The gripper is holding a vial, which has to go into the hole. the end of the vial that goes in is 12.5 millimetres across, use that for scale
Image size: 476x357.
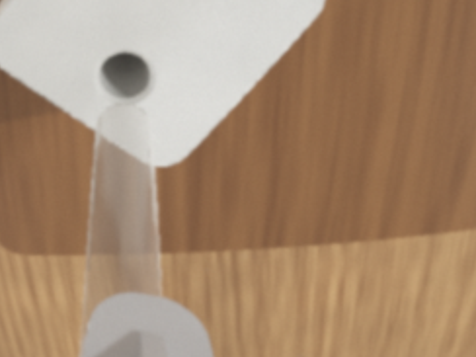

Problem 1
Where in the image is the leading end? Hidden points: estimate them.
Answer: (124, 125)
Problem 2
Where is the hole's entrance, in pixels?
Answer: (124, 78)
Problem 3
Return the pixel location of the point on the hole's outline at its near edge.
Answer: (125, 54)
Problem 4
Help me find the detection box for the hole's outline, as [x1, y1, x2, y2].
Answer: [98, 54, 150, 101]
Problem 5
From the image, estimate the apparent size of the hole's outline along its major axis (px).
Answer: 52
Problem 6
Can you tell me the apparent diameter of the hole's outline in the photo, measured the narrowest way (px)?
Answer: 47
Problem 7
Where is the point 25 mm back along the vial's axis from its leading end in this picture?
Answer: (123, 190)
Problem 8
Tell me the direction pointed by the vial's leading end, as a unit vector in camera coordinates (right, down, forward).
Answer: [-0.01, -0.38, 0.92]
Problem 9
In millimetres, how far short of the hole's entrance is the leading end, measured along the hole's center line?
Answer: 23.9 mm
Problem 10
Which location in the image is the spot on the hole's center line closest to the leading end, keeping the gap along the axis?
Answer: (124, 125)
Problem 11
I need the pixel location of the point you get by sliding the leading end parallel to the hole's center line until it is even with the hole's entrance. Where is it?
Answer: (124, 78)
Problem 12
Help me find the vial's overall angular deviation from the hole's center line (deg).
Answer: 0
